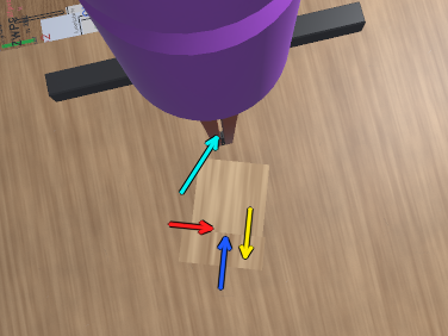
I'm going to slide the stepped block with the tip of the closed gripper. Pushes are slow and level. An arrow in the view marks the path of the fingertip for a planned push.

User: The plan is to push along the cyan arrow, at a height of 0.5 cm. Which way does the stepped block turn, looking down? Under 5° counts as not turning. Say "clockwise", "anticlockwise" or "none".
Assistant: clockwise
